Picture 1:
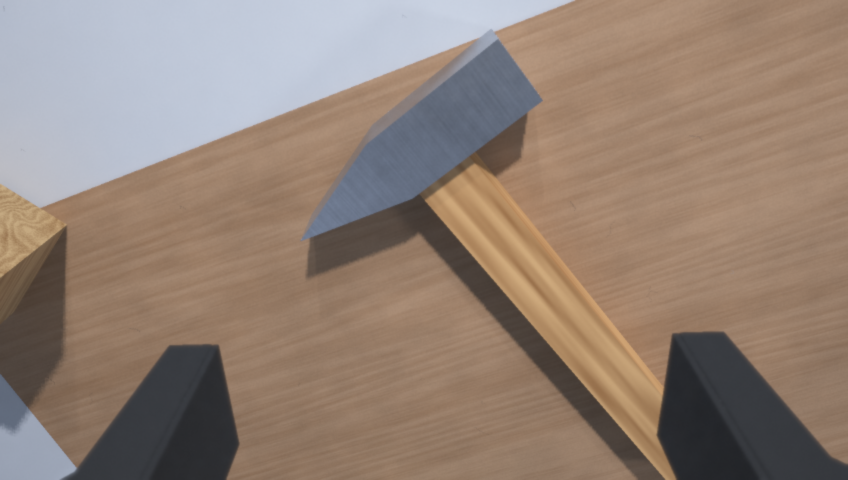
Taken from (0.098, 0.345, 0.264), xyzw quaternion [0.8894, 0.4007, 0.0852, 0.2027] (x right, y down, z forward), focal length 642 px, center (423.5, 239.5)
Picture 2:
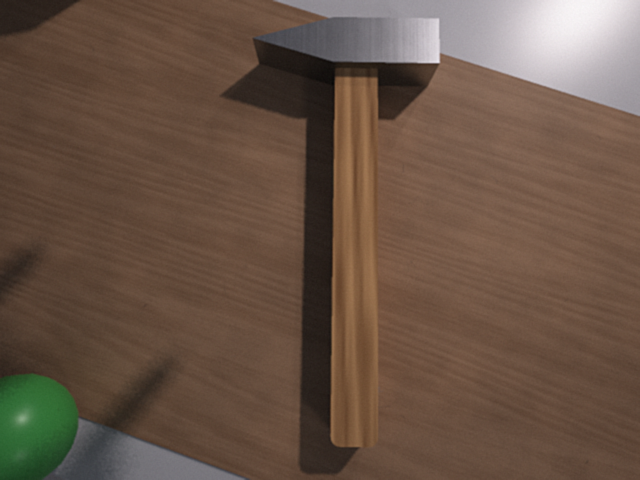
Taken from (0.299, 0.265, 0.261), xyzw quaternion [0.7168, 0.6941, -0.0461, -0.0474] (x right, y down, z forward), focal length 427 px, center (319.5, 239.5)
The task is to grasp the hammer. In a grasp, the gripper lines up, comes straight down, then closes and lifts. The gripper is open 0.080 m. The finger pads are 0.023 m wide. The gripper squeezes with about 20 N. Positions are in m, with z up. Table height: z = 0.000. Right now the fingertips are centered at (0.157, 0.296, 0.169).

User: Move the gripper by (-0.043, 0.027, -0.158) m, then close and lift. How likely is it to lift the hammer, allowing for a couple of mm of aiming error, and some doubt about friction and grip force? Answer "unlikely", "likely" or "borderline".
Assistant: unlikely

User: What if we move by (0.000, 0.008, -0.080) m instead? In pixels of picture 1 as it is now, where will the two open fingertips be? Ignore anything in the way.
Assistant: (324, 206) and (596, 197)

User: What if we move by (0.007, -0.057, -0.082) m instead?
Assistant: (201, 338) and (443, 331)

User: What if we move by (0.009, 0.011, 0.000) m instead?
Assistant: (306, 392) and (742, 382)

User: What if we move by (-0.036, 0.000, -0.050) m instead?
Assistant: (174, 170) and (511, 159)

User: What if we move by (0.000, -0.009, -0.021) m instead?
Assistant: (231, 355) and (598, 347)

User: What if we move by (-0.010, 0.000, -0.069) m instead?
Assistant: (272, 211) and (560, 203)
